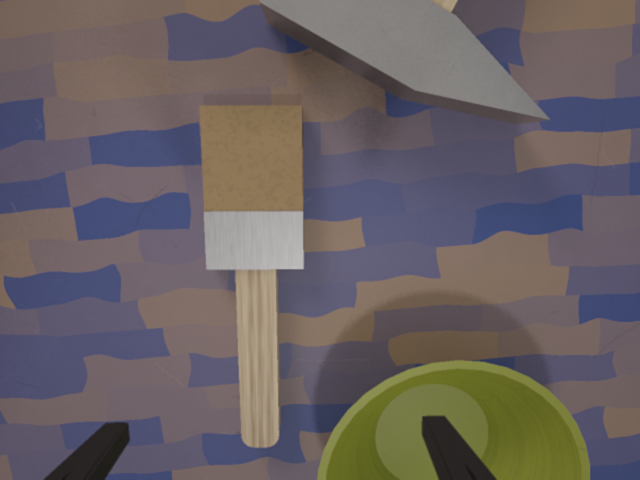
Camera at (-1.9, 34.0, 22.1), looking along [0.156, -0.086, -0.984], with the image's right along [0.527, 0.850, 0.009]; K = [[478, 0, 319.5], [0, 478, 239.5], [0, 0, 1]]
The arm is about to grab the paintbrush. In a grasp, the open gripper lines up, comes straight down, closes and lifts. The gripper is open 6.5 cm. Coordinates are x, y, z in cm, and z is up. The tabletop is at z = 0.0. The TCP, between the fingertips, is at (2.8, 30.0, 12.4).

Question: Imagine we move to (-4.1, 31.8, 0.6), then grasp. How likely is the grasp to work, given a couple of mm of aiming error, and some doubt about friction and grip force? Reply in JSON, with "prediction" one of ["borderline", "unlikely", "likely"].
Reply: {"prediction": "likely"}
